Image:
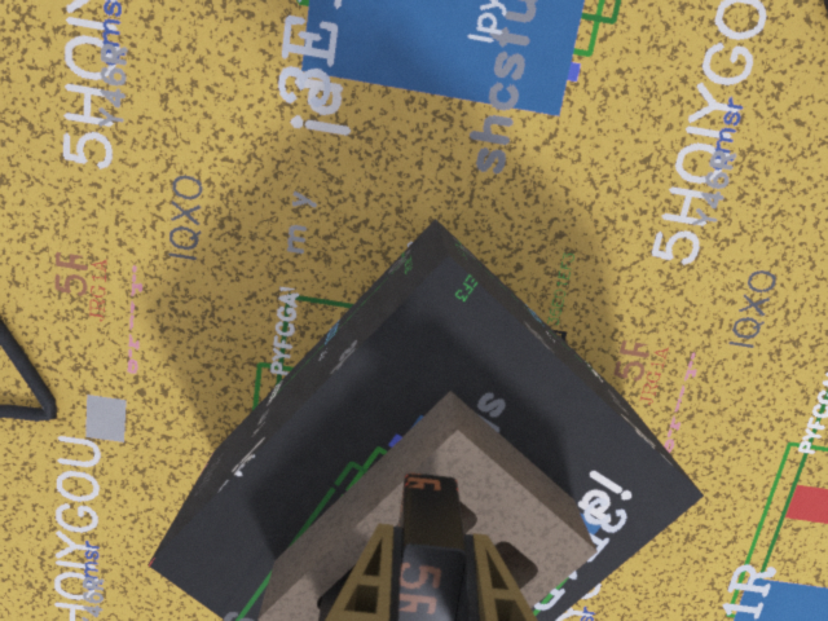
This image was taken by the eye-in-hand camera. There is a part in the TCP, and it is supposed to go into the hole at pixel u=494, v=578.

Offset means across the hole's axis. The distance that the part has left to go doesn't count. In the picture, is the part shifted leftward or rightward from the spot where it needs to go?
It's shifted leftward.

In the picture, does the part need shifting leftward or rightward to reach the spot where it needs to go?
It needs shifting rightward.

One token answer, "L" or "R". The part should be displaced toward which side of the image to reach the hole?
R

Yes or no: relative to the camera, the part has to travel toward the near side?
No

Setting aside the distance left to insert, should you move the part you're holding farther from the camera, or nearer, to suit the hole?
Farther

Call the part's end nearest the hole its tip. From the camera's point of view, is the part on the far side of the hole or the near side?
The near side

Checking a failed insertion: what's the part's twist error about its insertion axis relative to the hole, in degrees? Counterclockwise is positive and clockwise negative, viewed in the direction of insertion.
37°

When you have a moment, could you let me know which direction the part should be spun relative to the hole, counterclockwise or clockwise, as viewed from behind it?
Clockwise
